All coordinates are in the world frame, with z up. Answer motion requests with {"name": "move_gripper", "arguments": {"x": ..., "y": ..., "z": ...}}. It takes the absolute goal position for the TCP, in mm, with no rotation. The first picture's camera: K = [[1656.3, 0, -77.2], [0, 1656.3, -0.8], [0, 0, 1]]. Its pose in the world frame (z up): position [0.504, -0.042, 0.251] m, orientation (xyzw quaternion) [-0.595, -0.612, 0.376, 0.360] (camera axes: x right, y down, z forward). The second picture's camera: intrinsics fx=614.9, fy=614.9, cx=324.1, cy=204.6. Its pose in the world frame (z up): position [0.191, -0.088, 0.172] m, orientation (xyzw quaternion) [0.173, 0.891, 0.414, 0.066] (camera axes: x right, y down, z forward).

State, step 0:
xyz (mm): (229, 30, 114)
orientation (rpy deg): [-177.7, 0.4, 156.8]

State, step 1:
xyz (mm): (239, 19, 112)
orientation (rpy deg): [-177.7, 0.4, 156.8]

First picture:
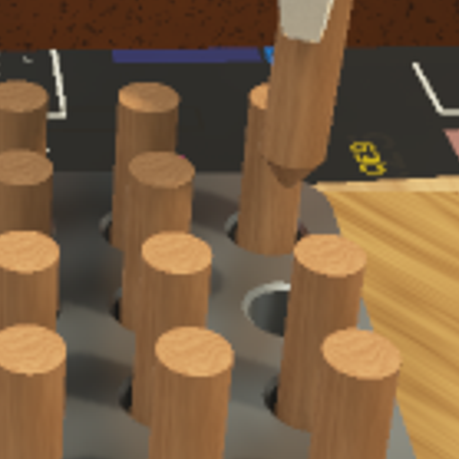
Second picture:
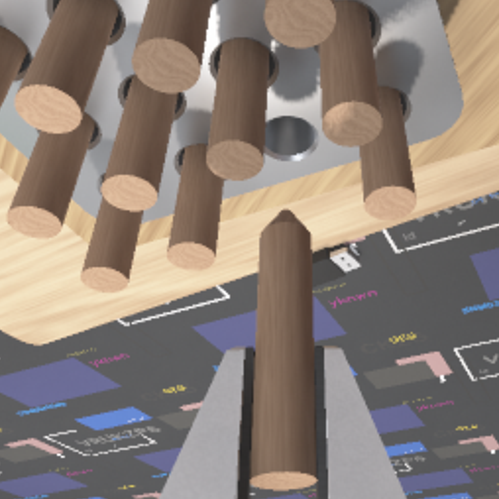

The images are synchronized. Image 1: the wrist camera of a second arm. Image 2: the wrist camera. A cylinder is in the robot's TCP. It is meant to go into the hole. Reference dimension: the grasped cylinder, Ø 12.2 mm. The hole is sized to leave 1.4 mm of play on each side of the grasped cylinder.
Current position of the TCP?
(239, 19, 112)

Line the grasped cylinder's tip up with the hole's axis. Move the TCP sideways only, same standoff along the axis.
{"name": "move_gripper", "arguments": {"x": 240, "y": 22, "z": 112}}

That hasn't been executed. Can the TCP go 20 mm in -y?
{"name": "move_gripper", "arguments": {"x": 239, "y": -1, "z": 112}}
